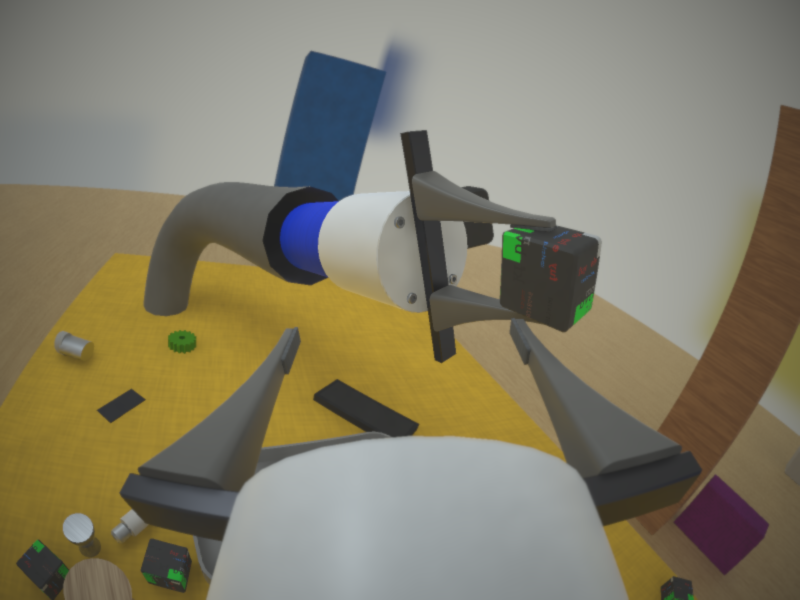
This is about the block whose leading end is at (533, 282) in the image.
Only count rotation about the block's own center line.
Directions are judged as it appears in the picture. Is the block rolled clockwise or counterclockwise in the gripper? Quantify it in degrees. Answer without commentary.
7.3° clockwise

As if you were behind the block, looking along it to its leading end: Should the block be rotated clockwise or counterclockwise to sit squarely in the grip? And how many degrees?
7.3° clockwise
